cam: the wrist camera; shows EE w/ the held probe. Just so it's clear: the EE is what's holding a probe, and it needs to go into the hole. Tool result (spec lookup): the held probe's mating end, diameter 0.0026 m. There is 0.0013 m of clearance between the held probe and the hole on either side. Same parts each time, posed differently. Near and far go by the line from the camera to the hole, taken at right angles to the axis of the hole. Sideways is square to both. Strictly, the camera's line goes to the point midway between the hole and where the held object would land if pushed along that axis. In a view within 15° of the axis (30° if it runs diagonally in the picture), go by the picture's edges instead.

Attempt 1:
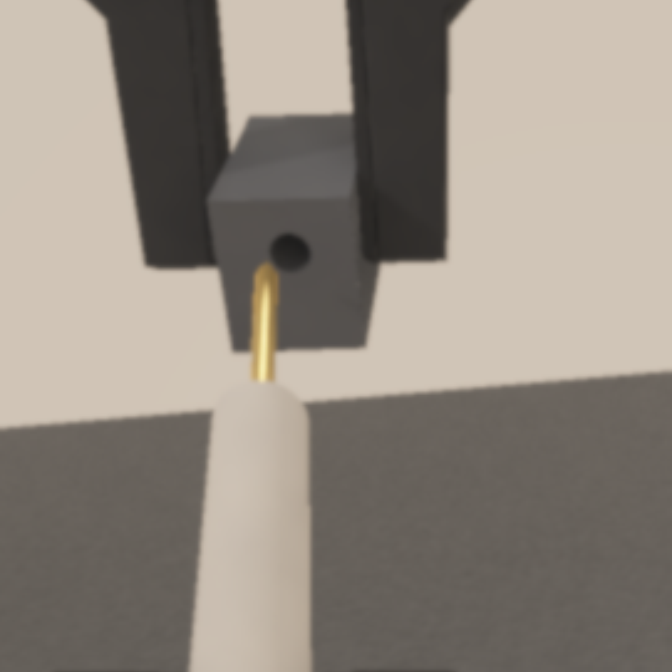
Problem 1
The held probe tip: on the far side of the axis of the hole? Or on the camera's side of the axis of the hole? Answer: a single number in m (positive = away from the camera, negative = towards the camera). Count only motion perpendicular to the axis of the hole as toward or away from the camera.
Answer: 0.0011
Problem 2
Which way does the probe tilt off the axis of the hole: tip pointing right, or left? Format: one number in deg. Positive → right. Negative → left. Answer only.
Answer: -7
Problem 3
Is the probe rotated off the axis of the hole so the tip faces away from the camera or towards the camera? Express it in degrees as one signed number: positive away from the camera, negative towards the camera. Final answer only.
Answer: -2
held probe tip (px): (267, 263)
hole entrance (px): (290, 253)

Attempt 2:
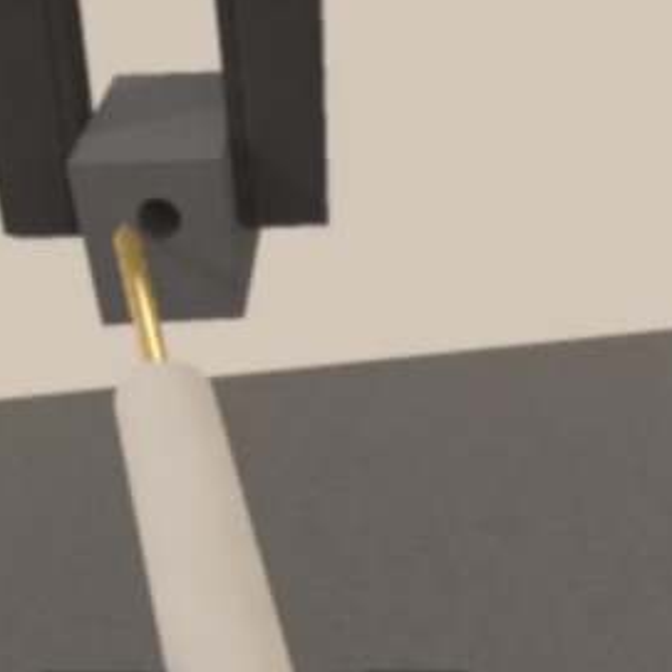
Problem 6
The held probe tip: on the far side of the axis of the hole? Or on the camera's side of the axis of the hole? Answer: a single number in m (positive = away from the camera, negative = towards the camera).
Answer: 0.0023
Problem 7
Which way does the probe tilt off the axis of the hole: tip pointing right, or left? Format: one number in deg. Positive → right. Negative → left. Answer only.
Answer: -14
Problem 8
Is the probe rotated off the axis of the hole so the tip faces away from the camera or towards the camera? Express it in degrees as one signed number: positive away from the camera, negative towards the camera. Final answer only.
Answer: -1
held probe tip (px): (122, 223)
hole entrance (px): (159, 219)

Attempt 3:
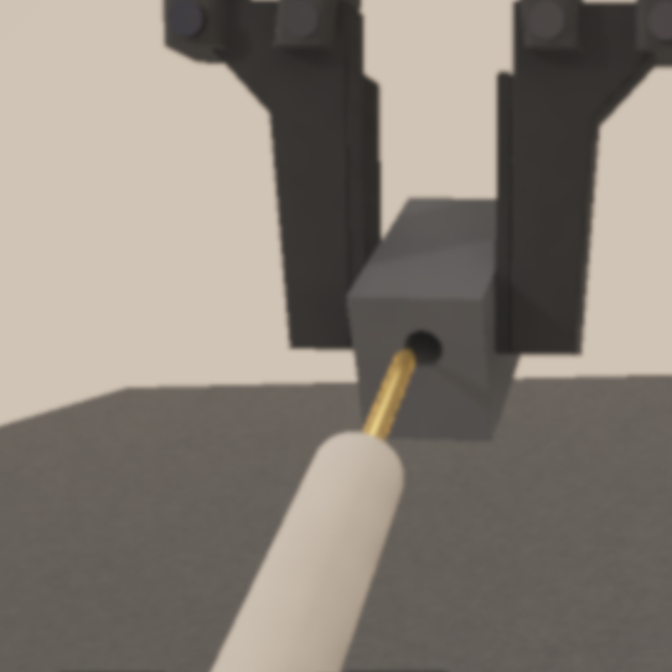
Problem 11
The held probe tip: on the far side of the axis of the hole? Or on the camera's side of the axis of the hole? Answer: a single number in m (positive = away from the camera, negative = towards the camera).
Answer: 0.0011
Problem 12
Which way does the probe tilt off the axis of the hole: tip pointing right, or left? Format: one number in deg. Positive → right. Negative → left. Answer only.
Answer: -2
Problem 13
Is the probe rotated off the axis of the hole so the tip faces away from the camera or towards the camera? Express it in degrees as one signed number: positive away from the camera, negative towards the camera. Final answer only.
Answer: 6
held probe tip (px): (408, 350)
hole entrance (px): (423, 348)

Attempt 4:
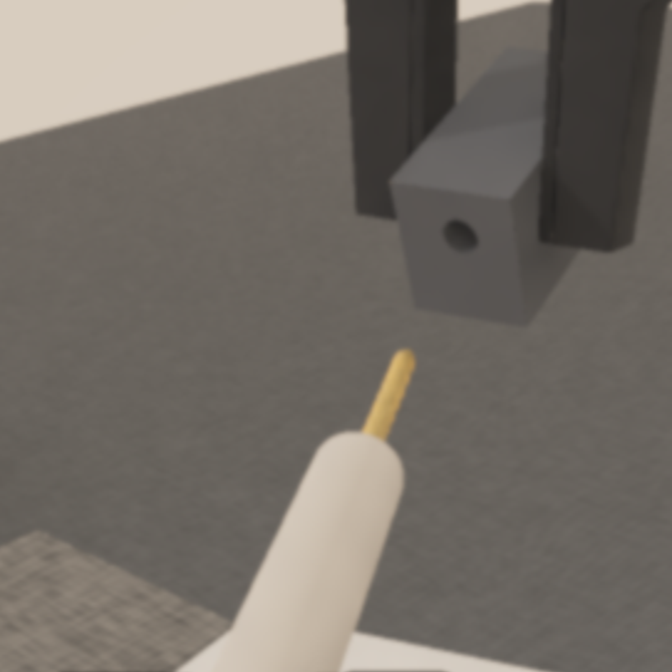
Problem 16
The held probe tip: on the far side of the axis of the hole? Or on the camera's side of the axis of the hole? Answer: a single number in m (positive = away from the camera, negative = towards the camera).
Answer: 0.0048
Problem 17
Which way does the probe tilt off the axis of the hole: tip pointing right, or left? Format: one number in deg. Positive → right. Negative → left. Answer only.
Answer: -5
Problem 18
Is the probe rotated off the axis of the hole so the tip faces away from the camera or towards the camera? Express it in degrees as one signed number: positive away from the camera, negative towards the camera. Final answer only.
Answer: 26
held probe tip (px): (408, 350)
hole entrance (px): (460, 237)

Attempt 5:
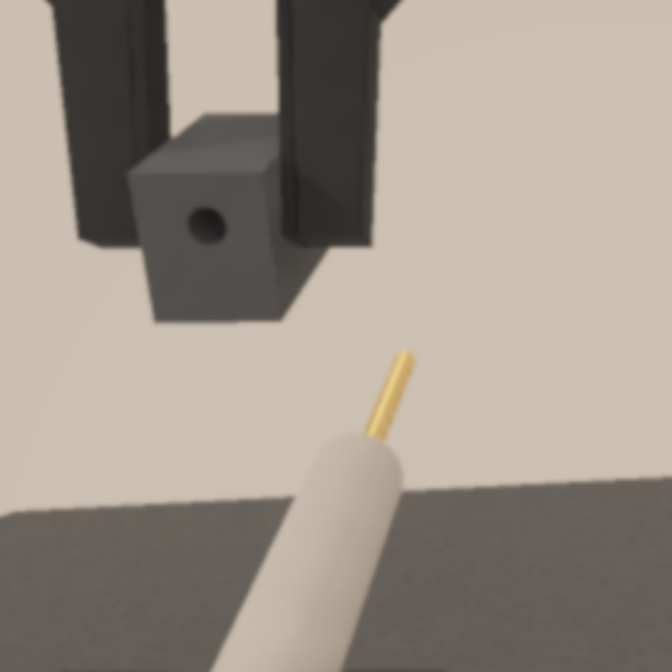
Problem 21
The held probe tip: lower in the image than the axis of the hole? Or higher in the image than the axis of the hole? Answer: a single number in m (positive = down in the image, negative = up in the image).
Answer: 0.0130
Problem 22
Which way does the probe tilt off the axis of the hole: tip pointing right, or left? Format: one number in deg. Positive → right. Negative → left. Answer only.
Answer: 0
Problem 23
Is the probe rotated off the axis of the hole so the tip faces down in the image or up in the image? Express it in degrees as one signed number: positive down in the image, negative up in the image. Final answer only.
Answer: 0
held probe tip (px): (408, 350)
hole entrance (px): (207, 226)

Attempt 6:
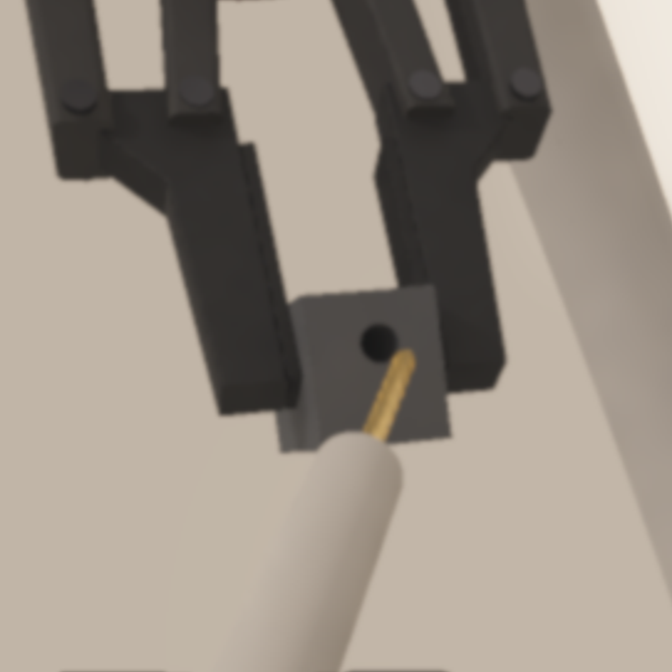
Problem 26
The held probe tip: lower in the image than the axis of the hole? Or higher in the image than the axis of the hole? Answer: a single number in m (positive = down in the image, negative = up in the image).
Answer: 0.0009
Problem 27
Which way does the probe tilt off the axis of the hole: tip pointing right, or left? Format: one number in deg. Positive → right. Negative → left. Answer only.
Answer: 20
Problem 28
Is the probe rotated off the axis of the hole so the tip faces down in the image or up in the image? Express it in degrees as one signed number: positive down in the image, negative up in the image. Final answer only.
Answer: -23
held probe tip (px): (408, 350)
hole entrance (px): (379, 343)

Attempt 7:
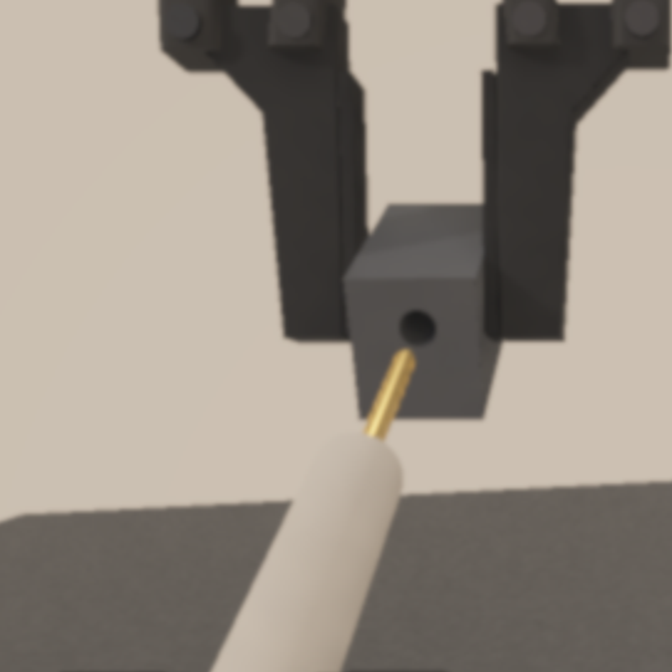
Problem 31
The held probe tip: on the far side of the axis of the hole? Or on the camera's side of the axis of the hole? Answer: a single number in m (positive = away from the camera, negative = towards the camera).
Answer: 0.0000
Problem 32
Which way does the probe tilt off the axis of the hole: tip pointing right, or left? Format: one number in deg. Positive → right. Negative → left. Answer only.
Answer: 0
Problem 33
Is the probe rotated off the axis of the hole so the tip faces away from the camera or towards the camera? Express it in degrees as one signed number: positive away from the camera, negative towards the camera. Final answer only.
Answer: 0
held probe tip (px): (408, 350)
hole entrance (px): (417, 328)

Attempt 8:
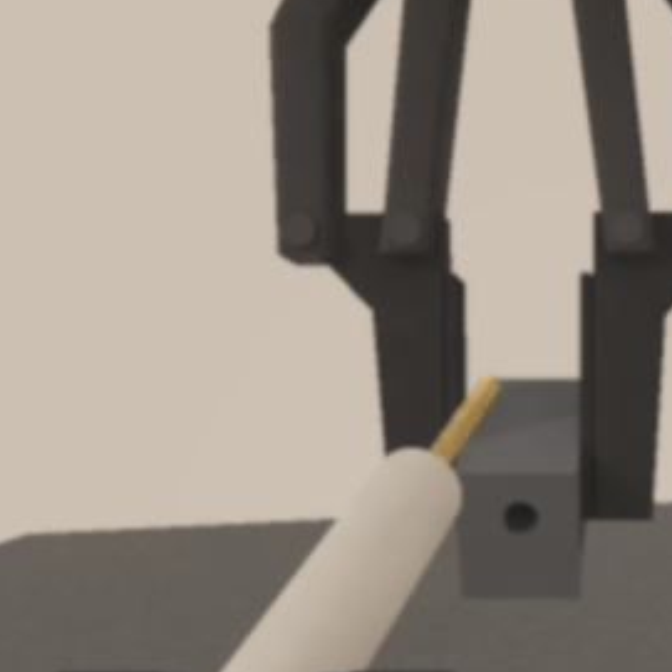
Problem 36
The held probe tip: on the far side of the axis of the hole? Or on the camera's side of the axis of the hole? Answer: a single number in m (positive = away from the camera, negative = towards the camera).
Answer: -0.0228
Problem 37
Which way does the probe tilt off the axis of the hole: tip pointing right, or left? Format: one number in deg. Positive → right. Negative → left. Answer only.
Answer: 7
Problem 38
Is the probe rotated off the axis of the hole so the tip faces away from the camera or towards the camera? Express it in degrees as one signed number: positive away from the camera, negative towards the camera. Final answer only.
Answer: 0
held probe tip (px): (494, 376)
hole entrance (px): (520, 518)
